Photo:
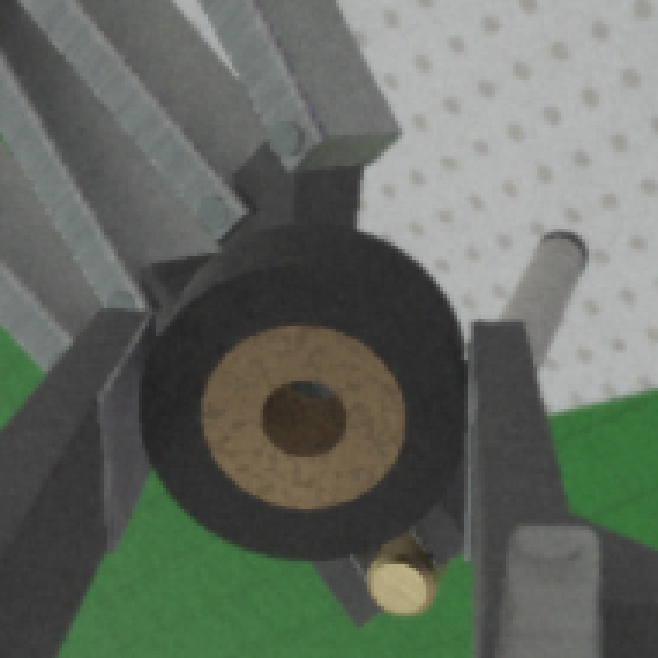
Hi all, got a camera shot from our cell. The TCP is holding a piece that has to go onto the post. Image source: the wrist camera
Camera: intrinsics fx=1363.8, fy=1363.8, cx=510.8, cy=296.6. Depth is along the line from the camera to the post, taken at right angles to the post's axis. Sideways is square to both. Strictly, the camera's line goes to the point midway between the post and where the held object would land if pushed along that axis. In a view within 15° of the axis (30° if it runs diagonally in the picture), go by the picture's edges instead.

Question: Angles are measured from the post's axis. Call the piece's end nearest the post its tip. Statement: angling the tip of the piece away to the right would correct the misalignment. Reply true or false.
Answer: true
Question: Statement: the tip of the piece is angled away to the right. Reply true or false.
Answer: false
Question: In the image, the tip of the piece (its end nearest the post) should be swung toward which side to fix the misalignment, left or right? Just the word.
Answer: right
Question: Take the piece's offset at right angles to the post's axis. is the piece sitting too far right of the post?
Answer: no
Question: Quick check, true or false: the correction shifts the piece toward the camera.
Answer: False
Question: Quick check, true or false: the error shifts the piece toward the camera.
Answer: True
